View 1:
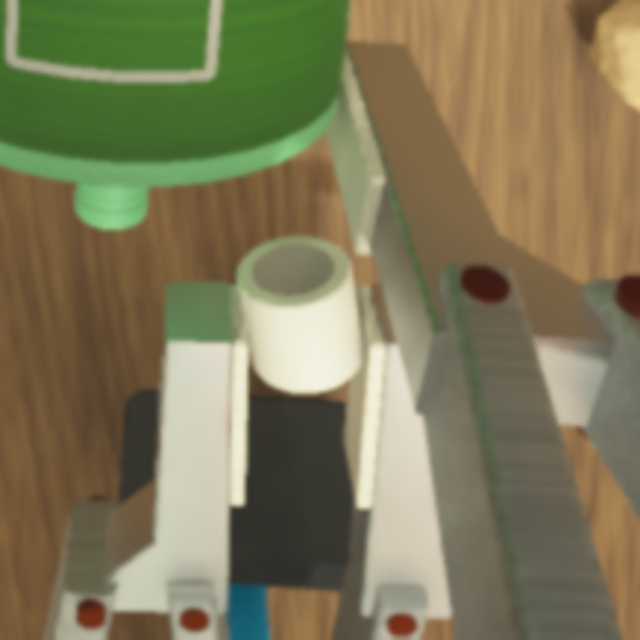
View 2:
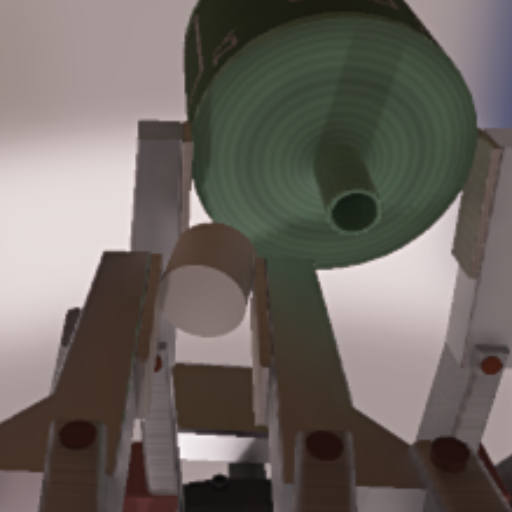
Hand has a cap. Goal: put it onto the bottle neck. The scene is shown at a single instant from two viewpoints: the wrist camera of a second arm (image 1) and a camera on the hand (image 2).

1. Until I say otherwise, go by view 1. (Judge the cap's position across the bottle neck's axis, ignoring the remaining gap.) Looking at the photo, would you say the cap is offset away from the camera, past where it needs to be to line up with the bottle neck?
No

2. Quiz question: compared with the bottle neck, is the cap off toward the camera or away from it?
Toward it
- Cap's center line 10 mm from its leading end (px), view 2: [205, 289]
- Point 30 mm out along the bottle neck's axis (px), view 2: [395, 321]
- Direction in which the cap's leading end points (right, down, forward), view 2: [0.20, -0.49, 0.85]
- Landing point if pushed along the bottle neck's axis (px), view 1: [294, 256]
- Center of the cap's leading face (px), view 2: [216, 256]
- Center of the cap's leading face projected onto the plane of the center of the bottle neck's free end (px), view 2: [215, 250]
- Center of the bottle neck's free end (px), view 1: [111, 209]
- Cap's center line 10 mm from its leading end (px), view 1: [303, 330]
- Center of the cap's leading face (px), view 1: [292, 268]

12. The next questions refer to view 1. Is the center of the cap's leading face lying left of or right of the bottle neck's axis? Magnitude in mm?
25 mm right

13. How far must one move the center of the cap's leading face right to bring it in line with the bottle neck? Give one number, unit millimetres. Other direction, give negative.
-25
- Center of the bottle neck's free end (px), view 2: [354, 212]

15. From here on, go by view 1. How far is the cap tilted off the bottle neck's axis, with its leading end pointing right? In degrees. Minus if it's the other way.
-14

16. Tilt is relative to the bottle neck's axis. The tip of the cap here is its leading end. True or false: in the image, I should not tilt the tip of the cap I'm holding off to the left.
True

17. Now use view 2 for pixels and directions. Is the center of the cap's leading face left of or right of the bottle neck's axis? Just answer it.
Left

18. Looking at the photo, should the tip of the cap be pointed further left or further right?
It should be pointed further left.

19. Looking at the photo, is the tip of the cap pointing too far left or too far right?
It's pointing too far right.
